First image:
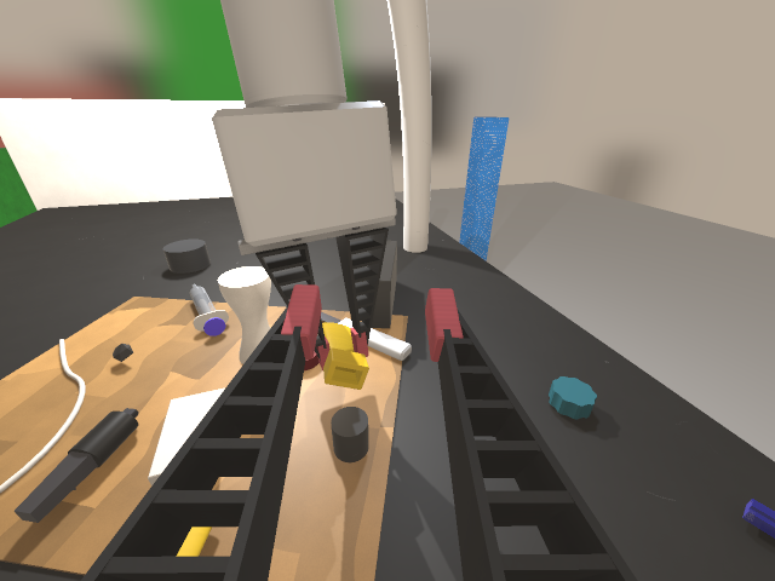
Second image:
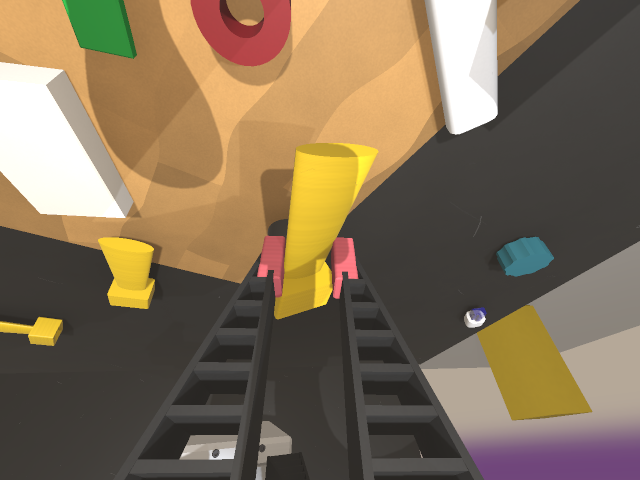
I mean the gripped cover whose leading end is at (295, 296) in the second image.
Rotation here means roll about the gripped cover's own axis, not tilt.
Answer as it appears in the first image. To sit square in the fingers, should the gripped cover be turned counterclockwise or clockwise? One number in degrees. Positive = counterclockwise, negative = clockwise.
27.0
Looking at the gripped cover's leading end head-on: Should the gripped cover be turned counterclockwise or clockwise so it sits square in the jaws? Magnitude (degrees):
27.0° counterclockwise
